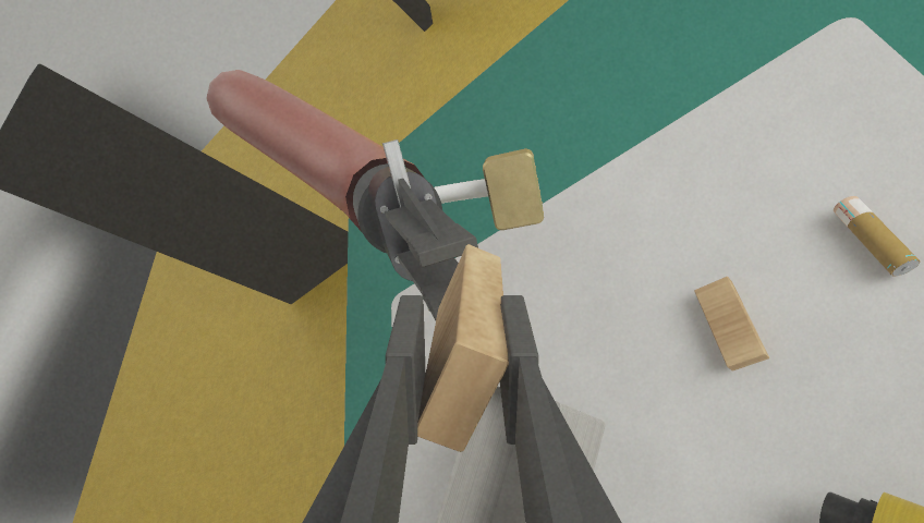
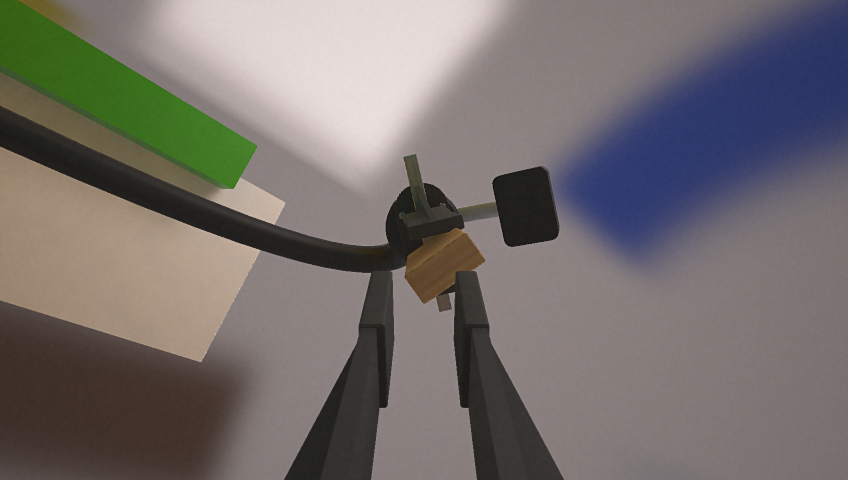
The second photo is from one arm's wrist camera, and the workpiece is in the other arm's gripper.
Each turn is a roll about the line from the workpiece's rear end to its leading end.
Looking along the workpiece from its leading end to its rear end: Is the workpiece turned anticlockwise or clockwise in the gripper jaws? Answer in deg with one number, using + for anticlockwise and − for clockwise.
22
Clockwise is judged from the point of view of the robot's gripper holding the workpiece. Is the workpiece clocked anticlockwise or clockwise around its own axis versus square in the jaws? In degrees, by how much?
Clockwise, 22 degrees
